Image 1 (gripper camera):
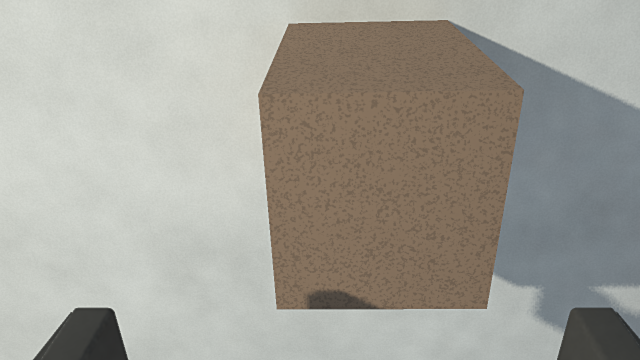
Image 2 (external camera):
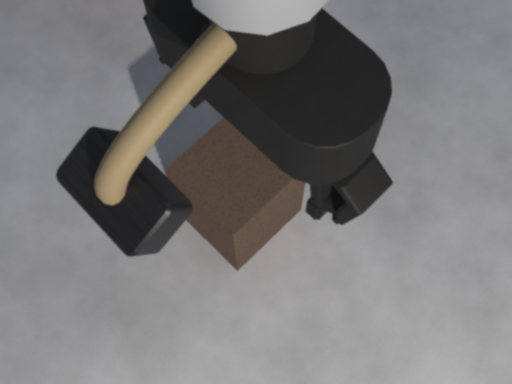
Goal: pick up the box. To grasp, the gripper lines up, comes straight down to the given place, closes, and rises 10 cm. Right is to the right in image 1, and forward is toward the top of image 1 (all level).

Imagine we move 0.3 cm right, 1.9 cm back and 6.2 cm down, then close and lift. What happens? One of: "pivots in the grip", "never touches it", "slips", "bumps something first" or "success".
success

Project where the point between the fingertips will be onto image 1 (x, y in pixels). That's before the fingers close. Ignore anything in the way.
(346, 249)
